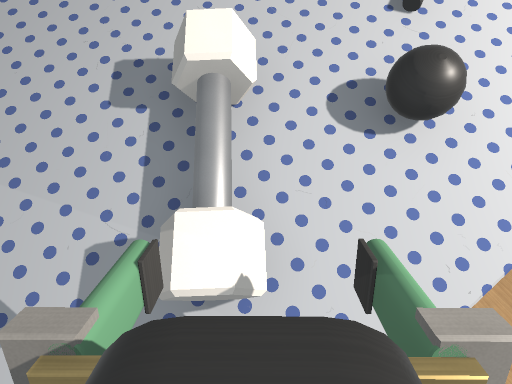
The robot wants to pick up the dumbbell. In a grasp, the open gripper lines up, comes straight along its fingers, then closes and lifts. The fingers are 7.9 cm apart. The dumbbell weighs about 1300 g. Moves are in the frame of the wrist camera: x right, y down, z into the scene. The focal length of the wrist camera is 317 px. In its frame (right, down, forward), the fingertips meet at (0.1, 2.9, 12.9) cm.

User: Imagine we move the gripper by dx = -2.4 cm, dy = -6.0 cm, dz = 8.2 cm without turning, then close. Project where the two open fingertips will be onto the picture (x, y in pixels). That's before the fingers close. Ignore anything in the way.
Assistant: (162, 145) and (280, 144)

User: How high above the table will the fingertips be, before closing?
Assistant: 2.4 cm

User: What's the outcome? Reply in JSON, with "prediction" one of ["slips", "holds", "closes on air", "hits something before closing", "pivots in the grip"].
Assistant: {"prediction": "holds"}

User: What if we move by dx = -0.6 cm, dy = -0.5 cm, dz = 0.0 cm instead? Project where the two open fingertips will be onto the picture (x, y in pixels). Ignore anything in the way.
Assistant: (146, 251) and (340, 251)

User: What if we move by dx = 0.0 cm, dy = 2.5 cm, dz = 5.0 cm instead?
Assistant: (187, 287) and (327, 287)

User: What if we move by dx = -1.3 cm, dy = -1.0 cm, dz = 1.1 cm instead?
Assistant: (138, 236) and (317, 235)

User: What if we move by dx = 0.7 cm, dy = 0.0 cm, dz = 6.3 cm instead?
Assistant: (203, 240) and (333, 239)

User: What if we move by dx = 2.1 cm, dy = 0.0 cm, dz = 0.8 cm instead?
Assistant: (215, 259) and (399, 259)

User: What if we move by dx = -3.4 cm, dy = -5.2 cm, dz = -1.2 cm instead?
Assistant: (59, 131) and (272, 129)

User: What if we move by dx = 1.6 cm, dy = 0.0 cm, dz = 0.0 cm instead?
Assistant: (199, 263) and (394, 263)

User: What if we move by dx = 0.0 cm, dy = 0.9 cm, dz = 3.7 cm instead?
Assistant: (182, 264) and (333, 264)
